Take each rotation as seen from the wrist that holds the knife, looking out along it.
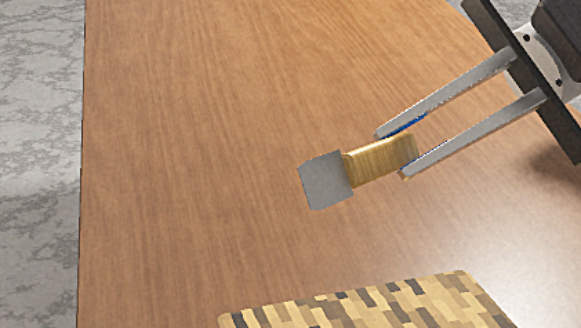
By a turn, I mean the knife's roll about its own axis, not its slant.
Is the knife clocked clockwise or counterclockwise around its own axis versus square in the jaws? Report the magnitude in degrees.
counterclockwise, 20 degrees
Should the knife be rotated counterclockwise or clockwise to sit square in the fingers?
clockwise
